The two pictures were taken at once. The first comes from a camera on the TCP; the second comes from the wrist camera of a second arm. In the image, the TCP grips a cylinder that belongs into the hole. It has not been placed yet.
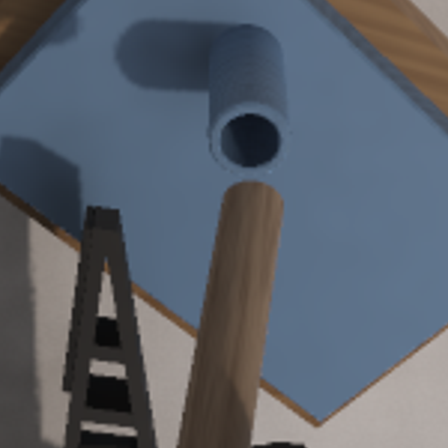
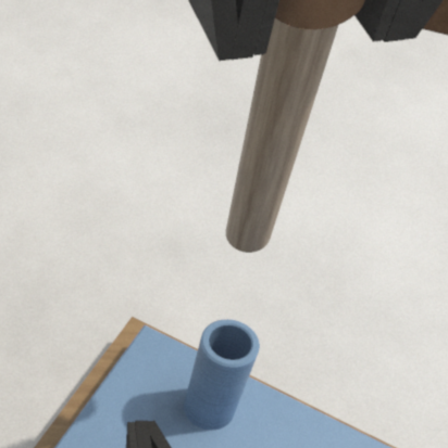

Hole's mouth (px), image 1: (249, 142)
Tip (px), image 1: (253, 204)
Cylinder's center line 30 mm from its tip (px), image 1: (221, 401)
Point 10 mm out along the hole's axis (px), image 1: (251, 180)
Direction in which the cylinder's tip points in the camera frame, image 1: [0.10, -0.77, 0.64]
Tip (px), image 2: (248, 232)
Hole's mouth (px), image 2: (230, 341)
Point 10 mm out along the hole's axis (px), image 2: (241, 308)
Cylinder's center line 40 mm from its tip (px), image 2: (300, 32)
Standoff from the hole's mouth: 23.8 mm
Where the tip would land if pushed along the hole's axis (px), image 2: (222, 321)
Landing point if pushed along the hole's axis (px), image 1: (249, 109)

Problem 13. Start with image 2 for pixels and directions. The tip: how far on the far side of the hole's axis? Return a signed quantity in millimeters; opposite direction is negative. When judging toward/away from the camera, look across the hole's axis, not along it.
4.1

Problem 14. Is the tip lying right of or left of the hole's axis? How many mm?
Left, 2.6 mm

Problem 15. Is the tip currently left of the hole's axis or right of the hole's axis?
Left

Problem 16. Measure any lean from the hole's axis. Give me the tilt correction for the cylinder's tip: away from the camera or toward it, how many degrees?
Toward the camera, 13°

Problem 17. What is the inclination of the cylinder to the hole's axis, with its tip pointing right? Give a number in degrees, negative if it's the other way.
1
